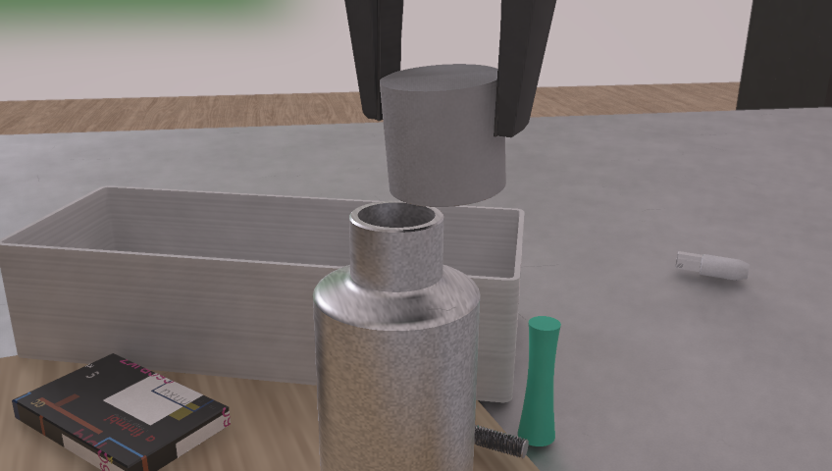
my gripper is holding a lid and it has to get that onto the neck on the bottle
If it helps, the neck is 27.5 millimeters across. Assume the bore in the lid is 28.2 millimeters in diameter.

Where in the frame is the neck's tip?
x=396, y=214
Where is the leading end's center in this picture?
x=447, y=185
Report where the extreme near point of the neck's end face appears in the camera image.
x=394, y=230
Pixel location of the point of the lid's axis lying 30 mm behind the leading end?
x=441, y=76
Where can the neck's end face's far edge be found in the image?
x=398, y=200
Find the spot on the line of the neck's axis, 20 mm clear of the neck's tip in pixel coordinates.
x=396, y=146
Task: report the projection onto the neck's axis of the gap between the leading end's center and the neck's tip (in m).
0.0111 m
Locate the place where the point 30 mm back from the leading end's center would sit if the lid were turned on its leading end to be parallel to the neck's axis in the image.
x=450, y=75
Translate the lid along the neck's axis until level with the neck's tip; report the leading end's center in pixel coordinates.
x=446, y=223
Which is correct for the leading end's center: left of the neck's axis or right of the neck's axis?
Right
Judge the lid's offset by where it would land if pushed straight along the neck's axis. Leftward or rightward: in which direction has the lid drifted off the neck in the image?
Rightward
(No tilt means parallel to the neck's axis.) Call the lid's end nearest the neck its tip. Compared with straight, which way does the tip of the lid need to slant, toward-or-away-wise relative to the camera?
Toward the camera
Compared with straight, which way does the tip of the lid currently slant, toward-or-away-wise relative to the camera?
Away from the camera
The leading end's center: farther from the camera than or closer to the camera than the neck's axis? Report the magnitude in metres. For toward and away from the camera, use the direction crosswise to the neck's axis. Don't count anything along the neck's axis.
Closer, 0.0077 m
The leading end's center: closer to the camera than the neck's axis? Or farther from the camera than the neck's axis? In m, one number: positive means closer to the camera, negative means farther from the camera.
0.0077
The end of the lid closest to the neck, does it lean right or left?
It leans right.
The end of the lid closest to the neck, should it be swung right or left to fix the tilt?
It should be swung left.
